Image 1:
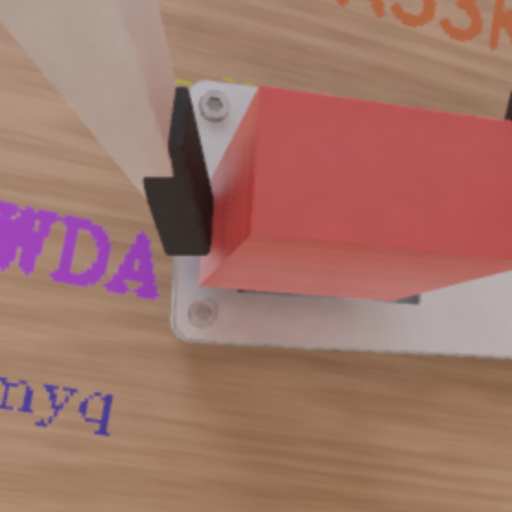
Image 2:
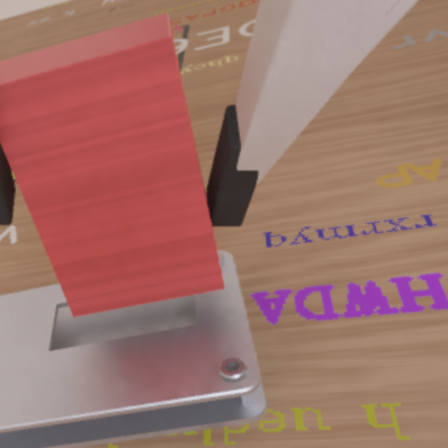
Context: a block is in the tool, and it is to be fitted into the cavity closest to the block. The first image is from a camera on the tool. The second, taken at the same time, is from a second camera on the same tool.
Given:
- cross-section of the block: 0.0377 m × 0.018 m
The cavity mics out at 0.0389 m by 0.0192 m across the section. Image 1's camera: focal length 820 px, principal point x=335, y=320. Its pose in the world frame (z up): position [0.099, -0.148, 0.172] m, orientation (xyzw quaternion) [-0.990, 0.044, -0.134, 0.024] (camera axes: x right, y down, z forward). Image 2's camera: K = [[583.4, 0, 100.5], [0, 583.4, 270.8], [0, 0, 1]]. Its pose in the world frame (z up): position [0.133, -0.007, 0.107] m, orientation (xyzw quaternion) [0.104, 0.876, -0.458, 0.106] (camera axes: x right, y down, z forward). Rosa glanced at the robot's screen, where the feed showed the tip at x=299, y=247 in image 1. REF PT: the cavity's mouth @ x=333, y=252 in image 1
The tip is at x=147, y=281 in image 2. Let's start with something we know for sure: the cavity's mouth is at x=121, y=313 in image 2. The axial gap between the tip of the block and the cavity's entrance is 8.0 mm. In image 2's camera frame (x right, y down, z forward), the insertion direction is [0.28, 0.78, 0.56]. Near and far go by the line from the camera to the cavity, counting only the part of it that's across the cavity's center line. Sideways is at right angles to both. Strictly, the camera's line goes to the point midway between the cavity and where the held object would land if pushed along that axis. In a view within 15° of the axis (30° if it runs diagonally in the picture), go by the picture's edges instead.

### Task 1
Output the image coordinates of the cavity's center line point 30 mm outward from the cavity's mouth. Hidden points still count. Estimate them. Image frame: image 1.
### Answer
x=379, y=227

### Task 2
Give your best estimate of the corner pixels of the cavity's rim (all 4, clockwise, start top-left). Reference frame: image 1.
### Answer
x=241, y=196, x=423, y=215, x=420, y=305, x=236, y=292

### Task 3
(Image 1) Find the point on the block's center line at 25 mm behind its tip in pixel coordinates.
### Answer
x=333, y=225

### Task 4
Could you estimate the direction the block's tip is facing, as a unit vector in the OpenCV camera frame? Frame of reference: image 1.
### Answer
[-0.26, 0.06, 0.96]

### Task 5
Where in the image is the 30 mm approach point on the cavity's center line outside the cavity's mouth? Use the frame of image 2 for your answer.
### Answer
x=88, y=219

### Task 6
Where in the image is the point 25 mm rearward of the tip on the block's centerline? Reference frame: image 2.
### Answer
x=121, y=198

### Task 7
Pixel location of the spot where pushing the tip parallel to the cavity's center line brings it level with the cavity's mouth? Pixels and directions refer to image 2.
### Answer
x=154, y=305

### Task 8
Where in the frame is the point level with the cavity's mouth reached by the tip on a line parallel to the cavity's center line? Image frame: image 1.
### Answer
x=291, y=253

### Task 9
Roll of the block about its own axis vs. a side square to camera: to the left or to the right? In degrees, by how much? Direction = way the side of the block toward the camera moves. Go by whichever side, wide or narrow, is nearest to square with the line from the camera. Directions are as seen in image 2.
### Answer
Left, 10°

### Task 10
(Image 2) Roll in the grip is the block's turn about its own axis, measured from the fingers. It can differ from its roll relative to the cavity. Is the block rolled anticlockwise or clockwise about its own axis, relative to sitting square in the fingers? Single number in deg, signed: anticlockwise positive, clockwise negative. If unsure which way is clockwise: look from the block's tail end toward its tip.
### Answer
-3
